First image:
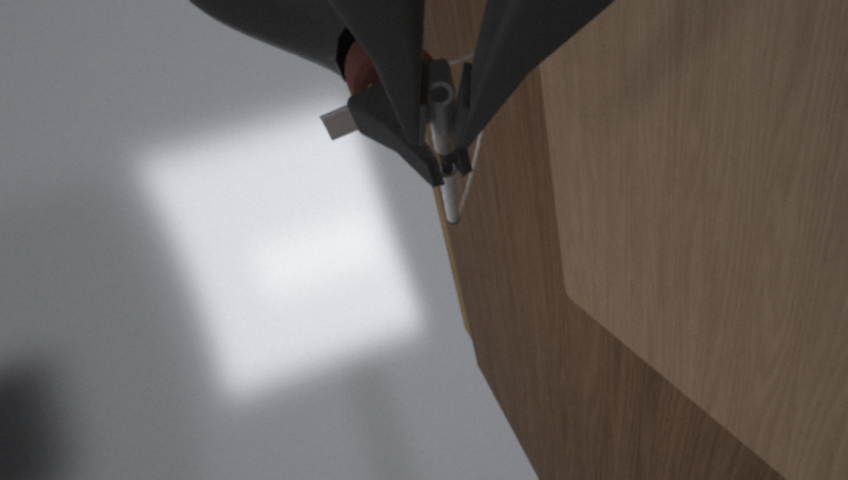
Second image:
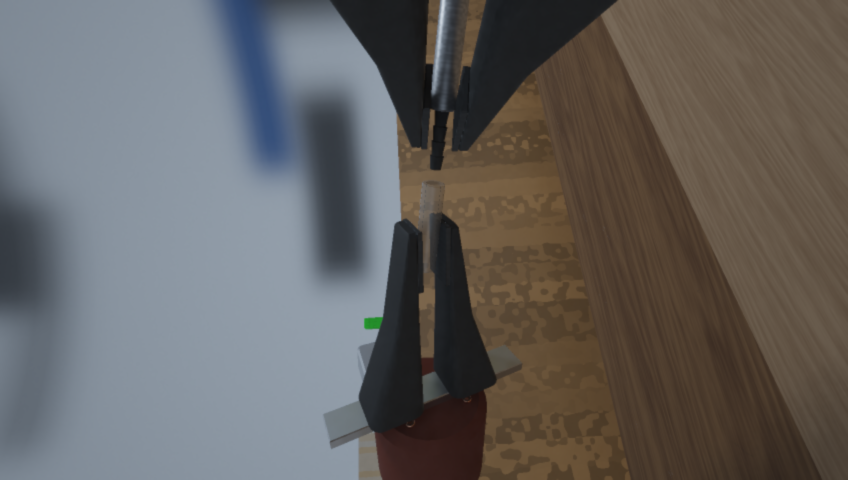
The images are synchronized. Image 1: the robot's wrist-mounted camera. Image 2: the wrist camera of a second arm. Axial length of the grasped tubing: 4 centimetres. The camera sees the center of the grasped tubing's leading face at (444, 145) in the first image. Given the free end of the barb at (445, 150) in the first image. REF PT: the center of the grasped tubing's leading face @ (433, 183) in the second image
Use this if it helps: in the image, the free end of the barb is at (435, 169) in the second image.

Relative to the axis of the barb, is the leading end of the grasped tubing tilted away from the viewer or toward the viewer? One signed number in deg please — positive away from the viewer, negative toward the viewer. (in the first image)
0
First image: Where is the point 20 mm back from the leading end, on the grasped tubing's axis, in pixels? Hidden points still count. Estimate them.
(442, 122)
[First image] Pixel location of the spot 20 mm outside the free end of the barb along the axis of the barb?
(442, 129)
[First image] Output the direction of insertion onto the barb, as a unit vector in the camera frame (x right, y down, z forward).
[0.10, 0.19, 0.98]
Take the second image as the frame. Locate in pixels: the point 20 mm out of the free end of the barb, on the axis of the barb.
(430, 215)
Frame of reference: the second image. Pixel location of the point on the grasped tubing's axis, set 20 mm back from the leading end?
(429, 228)
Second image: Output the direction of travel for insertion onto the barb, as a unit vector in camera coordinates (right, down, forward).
[0.10, -0.90, -0.42]
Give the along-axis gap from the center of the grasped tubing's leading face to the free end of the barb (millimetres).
5.9
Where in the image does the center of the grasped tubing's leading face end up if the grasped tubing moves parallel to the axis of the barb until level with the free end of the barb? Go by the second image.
(435, 169)
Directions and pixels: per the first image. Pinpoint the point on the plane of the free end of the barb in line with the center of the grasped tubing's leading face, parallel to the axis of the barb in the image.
(445, 150)
